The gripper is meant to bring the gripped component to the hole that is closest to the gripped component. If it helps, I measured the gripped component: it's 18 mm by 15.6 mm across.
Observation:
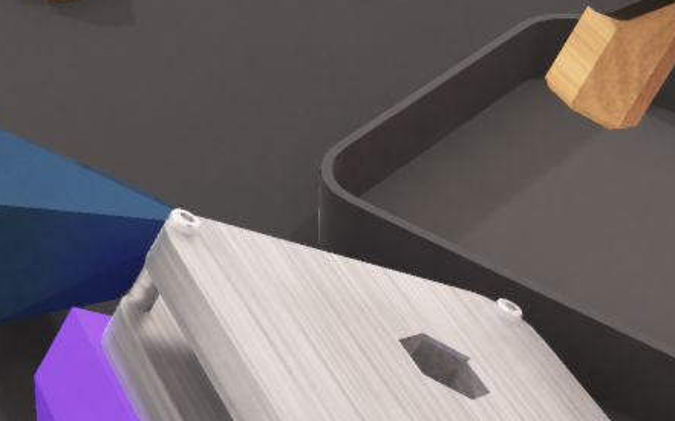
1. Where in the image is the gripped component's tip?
(587, 107)
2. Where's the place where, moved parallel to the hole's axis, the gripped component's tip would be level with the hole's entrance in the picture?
(427, 363)
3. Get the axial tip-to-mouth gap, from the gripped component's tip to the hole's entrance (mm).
55.3 mm
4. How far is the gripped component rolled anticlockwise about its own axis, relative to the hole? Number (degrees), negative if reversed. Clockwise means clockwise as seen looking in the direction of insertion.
0
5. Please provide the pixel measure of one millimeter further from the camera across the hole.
2.0
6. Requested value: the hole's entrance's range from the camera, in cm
35.7 cm
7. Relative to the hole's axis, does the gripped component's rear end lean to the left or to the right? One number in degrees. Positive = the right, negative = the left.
0
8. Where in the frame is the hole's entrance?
(447, 365)
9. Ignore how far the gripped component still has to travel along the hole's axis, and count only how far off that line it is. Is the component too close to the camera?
Yes.
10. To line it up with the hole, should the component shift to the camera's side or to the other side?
the other side
